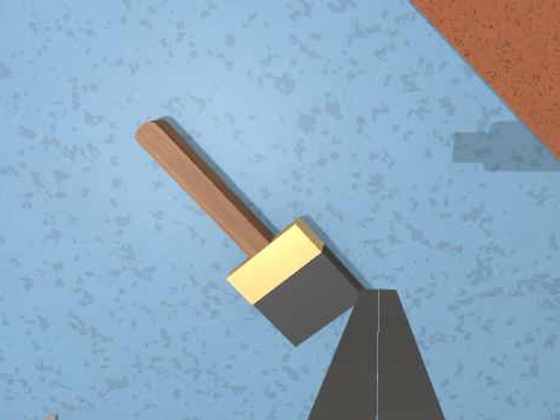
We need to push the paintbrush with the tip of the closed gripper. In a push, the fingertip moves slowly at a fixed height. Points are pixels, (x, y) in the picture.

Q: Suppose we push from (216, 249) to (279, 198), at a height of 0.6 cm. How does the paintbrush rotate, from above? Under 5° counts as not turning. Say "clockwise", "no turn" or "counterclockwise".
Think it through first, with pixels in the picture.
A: In the picture, it goes mostly right.
The center of mass is at (267, 252).
The push's line passes above the center of mass.
Pushing right, above the center of mass, turns it clockwise.
Answer: clockwise
